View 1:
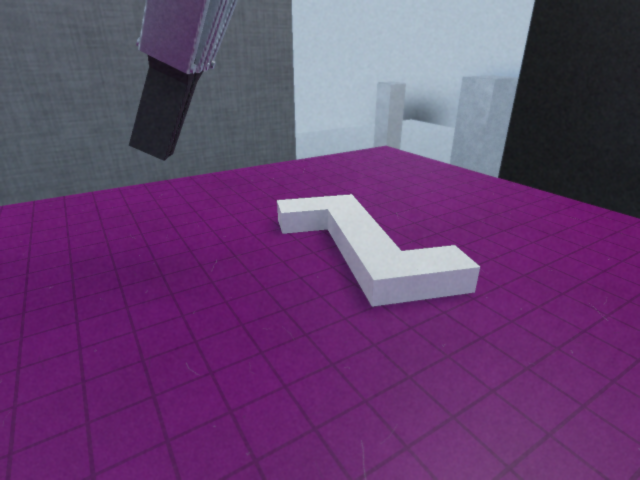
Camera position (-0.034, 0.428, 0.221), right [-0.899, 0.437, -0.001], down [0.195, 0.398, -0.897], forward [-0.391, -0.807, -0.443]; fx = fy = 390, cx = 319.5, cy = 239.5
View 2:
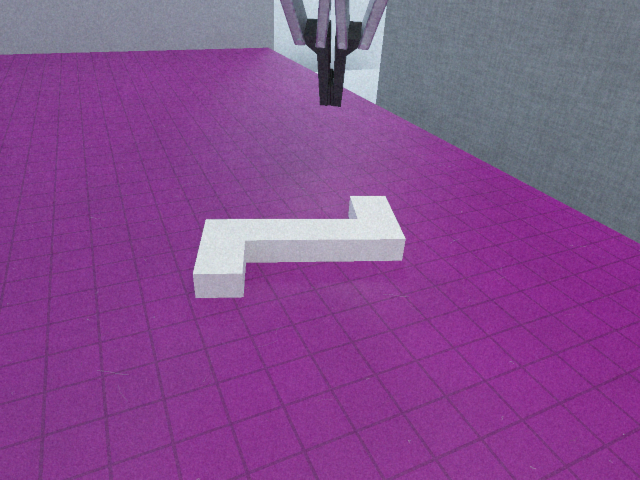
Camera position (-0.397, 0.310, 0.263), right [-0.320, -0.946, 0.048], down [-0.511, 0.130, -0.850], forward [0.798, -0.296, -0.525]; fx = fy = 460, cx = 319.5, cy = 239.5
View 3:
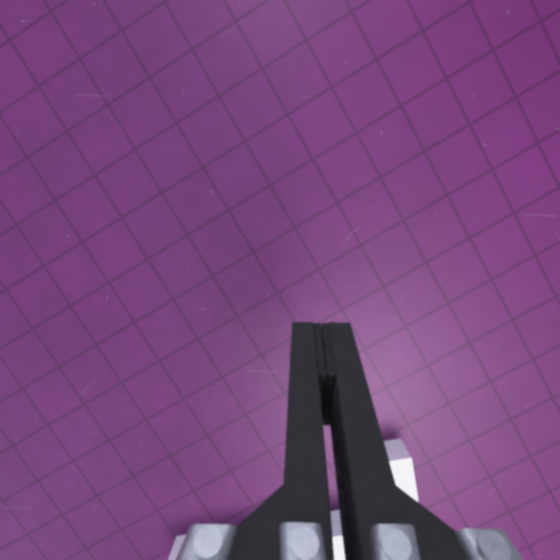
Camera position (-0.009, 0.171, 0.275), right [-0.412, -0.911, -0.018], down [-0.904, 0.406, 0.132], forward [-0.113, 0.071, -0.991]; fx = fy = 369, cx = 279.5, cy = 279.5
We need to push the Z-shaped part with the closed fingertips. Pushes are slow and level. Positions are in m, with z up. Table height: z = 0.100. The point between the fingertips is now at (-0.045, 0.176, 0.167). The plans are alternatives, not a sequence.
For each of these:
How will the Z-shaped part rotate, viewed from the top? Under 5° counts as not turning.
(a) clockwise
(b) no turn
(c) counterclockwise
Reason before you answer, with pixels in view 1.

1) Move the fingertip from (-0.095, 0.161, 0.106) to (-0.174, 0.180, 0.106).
Center of mass: (359, 238)
Path: (236, 220) to (342, 211)
Looking along the push, its line passes 0.054 m left of the center of mass.
Pushing on the left turns it clockwise.
Answer: a

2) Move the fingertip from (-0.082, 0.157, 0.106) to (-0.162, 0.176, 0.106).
Center of mass: (359, 238)
Path: (218, 221) to (326, 211)
Looking along the push, its line passes 0.055 m left of the center of mass.
Pushing on the left turns it clockwise.
Answer: a
